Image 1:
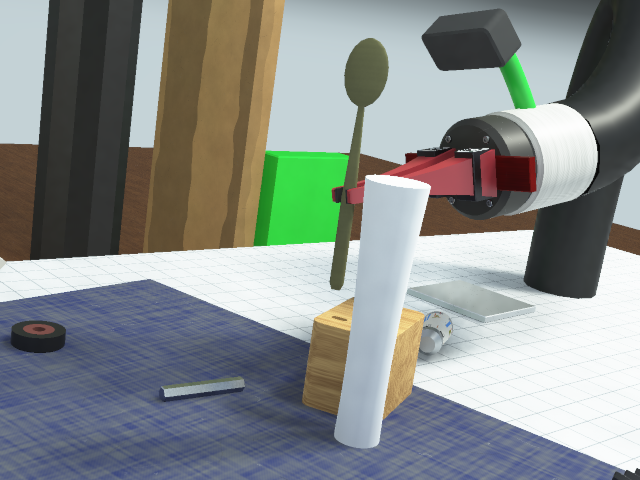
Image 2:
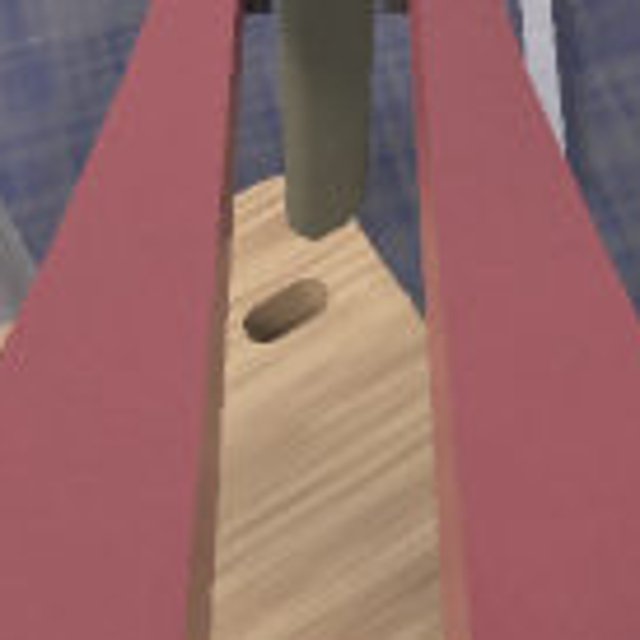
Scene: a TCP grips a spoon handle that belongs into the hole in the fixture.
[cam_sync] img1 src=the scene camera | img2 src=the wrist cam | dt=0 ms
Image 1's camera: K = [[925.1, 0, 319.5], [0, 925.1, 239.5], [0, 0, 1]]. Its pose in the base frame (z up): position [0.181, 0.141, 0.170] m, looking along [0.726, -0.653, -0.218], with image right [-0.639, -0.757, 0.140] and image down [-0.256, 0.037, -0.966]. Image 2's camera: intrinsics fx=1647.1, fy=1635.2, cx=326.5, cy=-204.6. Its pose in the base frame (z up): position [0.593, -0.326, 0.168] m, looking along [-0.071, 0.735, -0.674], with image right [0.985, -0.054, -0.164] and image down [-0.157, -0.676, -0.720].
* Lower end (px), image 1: [335, 289]
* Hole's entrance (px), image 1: [339, 318]
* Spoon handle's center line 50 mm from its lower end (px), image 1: [347, 207]
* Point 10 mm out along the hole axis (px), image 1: [341, 302]
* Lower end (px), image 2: [326, 223]
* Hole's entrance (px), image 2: [286, 310]
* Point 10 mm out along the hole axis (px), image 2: [269, 263]
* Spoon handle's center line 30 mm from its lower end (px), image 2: [326, 78]
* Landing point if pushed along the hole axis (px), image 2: [350, 301]
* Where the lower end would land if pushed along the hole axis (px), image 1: [331, 314]

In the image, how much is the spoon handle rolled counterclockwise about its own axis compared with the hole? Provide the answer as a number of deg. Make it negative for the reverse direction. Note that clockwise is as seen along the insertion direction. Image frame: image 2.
1

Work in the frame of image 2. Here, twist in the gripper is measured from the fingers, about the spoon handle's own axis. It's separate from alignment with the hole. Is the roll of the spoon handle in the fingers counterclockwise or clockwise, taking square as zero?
Counterclockwise

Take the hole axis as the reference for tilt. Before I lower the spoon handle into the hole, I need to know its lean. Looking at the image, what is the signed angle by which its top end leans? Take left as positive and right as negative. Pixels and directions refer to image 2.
-7°

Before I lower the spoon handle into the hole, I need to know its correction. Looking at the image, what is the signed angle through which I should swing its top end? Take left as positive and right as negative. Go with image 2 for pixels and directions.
7°

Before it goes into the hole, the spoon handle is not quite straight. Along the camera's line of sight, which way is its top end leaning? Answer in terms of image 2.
Toward the camera

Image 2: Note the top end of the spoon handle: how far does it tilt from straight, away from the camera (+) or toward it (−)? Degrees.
-10°
